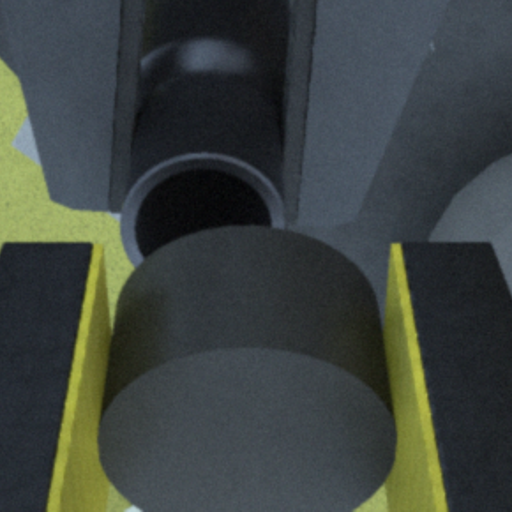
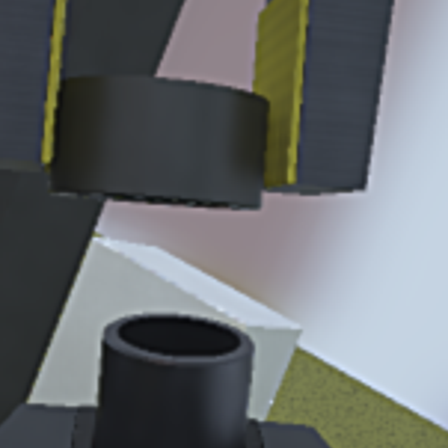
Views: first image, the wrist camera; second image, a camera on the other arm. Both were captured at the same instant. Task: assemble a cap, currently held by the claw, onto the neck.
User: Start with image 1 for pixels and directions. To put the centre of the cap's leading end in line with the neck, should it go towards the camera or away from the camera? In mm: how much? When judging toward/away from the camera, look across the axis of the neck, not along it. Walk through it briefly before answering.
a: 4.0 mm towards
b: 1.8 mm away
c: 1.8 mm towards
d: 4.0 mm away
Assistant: Image 1: leading end at [247, 319], neck at [203, 230]
Image 2: leading end at [154, 202], neck at [179, 335]
Let g be the gap along the axis, d the offset away from image 1's camera, and s the offset to the right in image 1
s ≈ 4.4 mm
In image 1 it looks 7.4 mm out along the axis: 0.57 g + 0.82 d - 0.03 s = 7.4
In image 2 it looks 14.3 mm out along the axis: 0.95 g + 0.31 d - 0.04 s = 14.3
Solving: g = 15.8 mm, d = -1.8 mm
Answer: b
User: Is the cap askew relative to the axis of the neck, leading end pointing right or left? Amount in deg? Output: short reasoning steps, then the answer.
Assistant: Leading end at [247, 319]
10 mm back along its center line: [247, 425]
If it were straight, that would be at [248, 406]
The difference has a component of 1.0 px left
At about 12.44 px/mm, that's 1.0 / 12.44 = 0.1 mm
Its rear end leans asin(0.1 / 10) = 1° that way, so its leading end points right
Answer: right, 1°
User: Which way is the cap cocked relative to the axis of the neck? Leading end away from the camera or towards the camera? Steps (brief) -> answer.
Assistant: Leading end at [247, 319]
10 mm back along its center line: [247, 425]
If it were straight, that would be at [248, 406]
The difference has a component of 21.4 px away from the camera
At about 10.31 px/mm, that's 21.4 / 10.31 = 2.1 mm
Its rear end leans asin(2.1 / 10) = 12° that way, so its leading end points towards the camera
Answer: towards
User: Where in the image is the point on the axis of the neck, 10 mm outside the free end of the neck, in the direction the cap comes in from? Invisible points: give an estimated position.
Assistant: [200, 292]
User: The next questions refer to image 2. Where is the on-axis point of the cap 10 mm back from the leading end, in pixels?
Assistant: [162, 112]
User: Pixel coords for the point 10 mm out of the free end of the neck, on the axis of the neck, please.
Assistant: [187, 252]
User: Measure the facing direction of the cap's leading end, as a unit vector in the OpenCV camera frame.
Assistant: [-0.08, 1.00, -0.05]
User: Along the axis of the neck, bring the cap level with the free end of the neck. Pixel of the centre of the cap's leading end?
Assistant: [142, 338]
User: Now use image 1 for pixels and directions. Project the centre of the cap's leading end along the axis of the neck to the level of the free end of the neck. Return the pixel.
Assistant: [245, 216]
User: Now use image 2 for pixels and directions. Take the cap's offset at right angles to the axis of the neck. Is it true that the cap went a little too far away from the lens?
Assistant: No
